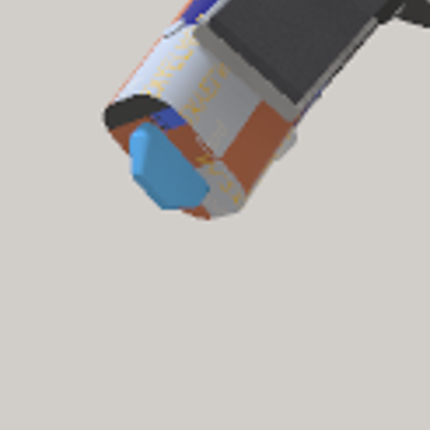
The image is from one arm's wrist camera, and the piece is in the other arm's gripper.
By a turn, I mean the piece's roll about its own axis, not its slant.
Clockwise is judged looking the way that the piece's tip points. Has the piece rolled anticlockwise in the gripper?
yes
